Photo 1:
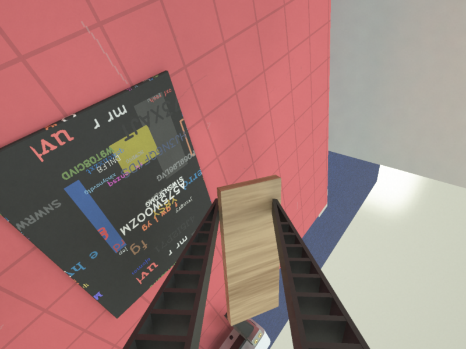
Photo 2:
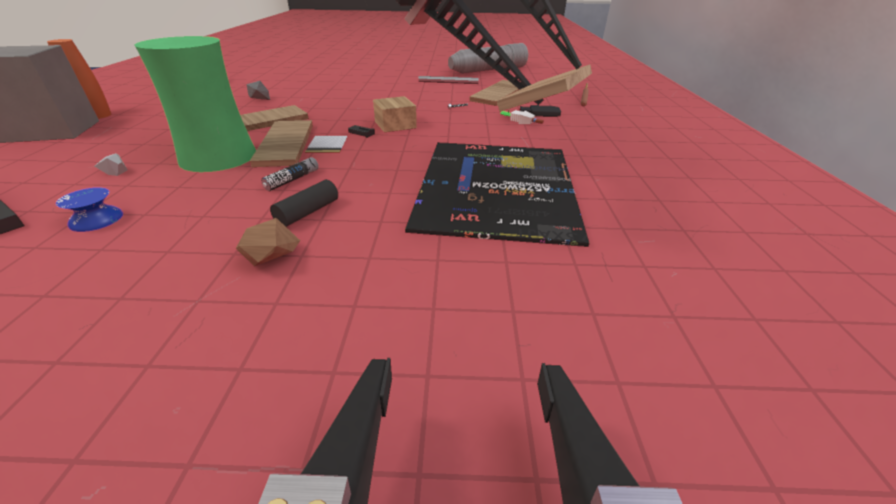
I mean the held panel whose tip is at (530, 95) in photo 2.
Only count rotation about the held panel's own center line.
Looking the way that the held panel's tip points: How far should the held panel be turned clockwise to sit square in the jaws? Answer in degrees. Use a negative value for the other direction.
26.1
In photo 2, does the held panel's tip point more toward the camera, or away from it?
Toward
